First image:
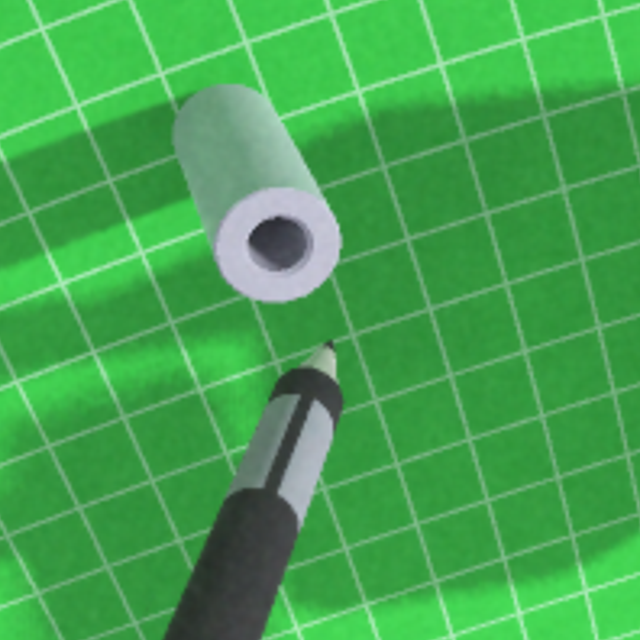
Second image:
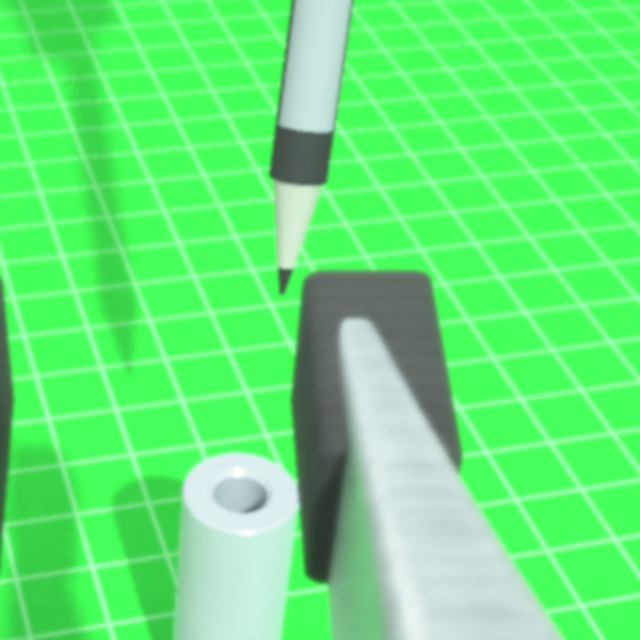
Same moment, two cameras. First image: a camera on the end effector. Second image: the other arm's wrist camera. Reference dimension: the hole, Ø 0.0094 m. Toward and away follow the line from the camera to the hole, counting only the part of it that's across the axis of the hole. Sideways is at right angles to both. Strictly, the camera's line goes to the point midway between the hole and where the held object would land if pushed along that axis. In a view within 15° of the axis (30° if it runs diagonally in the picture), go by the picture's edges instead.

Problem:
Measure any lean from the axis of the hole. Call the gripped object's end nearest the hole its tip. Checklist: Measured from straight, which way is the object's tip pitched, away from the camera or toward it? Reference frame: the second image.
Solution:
The tip is pitched 20° toward the camera.
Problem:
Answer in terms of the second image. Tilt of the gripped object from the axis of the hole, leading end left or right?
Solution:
Left
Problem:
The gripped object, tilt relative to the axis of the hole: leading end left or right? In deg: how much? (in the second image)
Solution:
2° left
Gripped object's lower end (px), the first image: (330,343)
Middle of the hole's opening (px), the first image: (278,246)
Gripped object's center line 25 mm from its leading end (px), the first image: (298,422)
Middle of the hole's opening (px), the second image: (240,490)
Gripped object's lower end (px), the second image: (281,294)
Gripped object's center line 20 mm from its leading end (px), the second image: (299,166)
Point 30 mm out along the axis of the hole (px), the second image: (253,353)
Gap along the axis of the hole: 41.9 mm
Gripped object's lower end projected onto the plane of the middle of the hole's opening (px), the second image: (260,492)
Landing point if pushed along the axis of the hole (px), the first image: (277,226)
